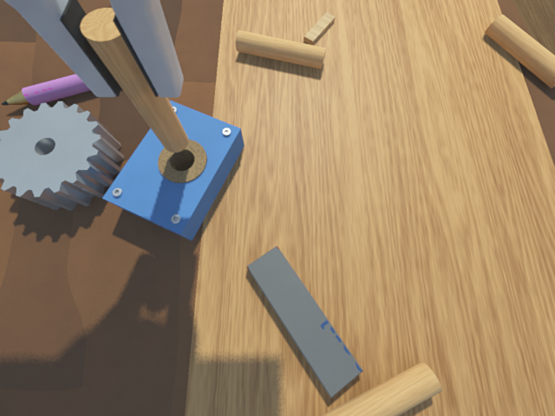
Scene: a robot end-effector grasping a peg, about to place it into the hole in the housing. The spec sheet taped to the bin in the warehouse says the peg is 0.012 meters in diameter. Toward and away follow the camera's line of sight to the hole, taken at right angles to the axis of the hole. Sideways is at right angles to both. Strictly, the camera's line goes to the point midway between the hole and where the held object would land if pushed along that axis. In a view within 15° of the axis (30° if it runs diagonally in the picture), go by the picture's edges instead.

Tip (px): [175, 141]
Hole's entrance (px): [182, 160]
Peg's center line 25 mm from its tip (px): [154, 106]
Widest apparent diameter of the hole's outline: 25 px
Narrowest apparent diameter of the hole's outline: 21 px
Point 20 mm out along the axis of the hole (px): [166, 138]
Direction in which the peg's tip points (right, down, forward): [-0.04, 0.30, 0.95]
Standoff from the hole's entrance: 9.2 mm
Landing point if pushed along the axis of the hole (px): [182, 151]
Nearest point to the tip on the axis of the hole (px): [175, 150]

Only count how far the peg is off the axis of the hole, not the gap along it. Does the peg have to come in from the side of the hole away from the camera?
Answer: Yes

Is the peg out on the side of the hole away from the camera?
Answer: Yes

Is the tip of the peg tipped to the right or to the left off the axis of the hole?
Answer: Left
